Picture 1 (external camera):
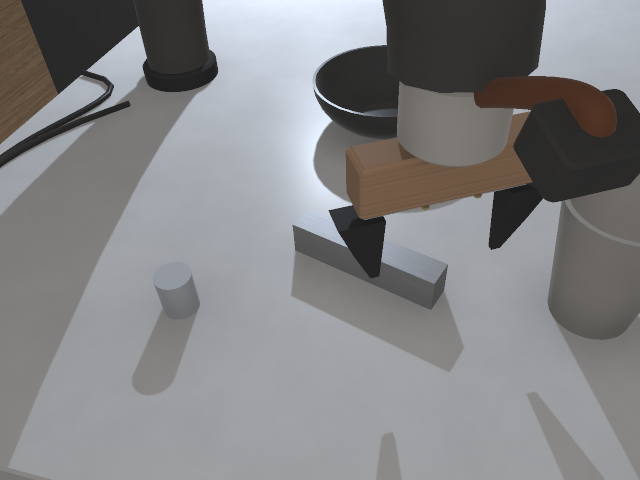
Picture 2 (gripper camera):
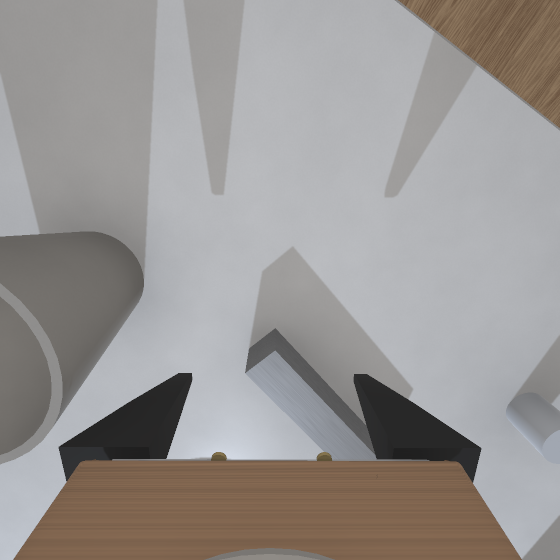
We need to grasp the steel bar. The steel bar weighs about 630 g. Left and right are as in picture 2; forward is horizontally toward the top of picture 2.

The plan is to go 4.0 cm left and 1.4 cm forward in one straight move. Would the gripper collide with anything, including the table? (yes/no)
yes
